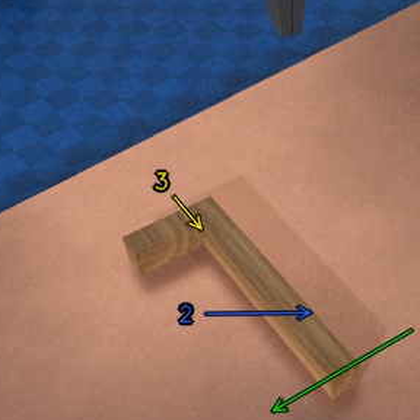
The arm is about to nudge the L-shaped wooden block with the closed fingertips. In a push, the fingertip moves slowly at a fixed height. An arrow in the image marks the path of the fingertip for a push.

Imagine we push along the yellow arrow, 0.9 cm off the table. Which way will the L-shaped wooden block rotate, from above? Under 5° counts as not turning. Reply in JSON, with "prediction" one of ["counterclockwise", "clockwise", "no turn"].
{"prediction": "no turn"}
